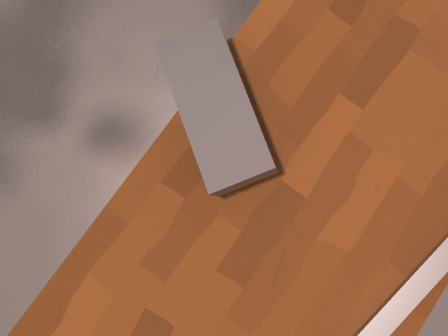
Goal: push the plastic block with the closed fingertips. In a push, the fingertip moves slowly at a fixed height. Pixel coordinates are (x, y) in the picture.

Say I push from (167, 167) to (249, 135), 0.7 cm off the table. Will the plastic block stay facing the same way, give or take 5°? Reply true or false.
false

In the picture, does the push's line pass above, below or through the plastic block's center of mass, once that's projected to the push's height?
Below it

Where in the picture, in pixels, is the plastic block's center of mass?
(218, 109)

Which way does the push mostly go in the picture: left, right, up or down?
right
